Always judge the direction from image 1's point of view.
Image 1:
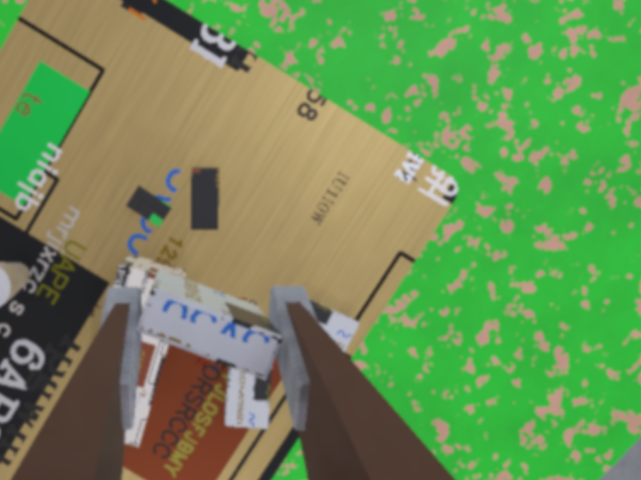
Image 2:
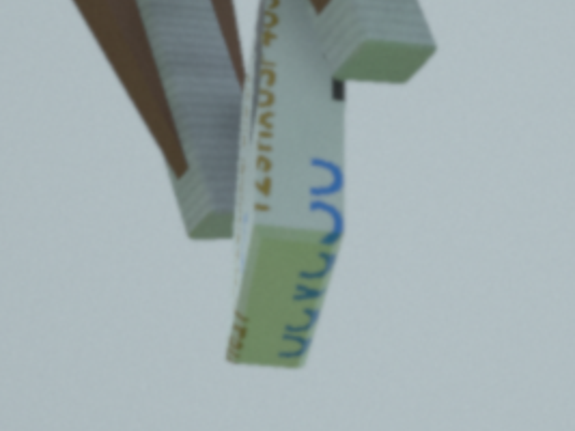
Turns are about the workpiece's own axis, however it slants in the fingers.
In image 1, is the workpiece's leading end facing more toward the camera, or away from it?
Away

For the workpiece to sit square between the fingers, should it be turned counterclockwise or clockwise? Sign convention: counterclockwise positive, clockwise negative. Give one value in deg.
21

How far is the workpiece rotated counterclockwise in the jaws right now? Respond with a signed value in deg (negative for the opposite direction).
-21
